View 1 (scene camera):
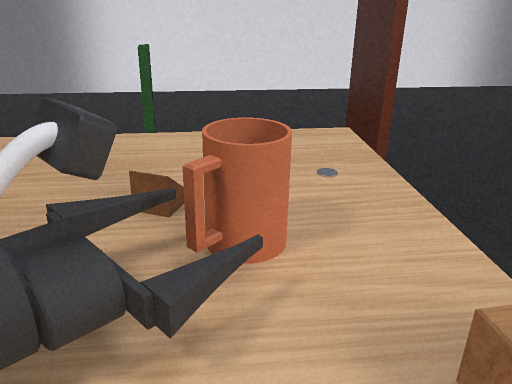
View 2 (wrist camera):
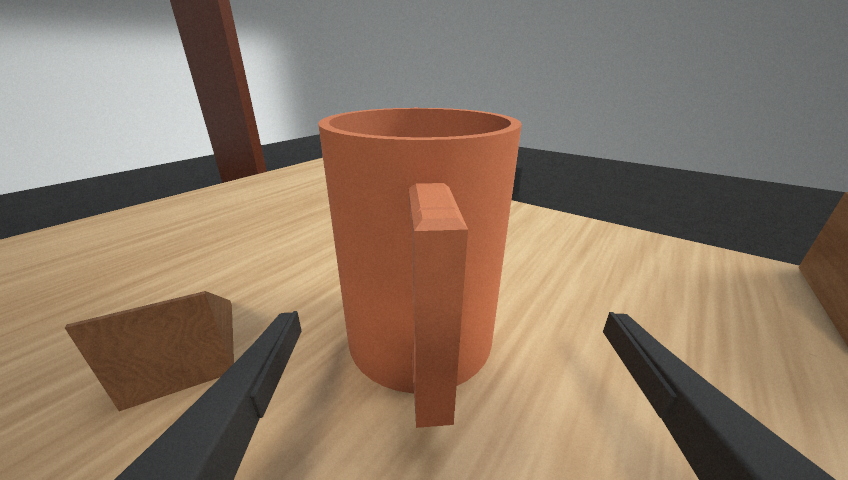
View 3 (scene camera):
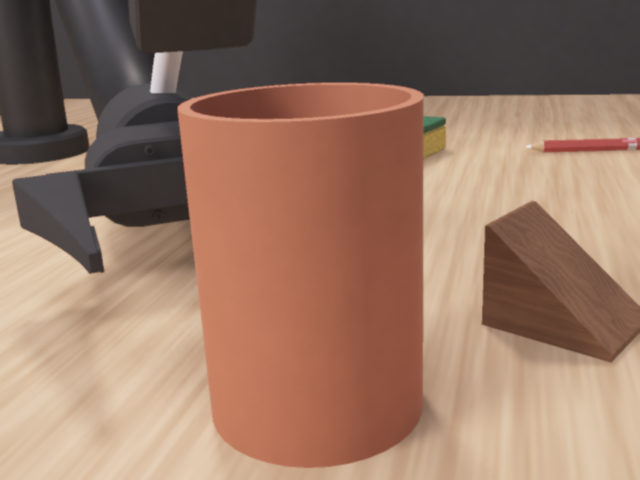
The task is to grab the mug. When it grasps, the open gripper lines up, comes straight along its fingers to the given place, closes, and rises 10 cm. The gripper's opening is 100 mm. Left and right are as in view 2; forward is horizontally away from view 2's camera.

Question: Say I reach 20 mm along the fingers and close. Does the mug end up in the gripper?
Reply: Yes
